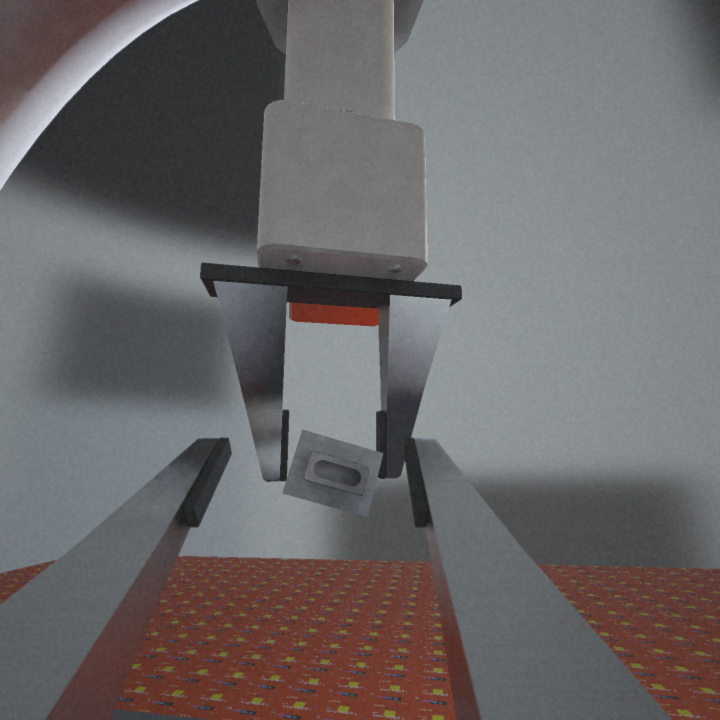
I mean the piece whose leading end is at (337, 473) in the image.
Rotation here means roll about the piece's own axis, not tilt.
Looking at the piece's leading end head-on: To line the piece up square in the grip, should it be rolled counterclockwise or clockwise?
counterclockwise
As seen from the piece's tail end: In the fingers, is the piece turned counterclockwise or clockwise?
counterclockwise
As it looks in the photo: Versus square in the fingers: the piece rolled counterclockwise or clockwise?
clockwise
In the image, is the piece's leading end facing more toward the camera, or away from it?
toward
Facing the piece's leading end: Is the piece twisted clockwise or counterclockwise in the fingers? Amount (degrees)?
clockwise, 16.4 degrees
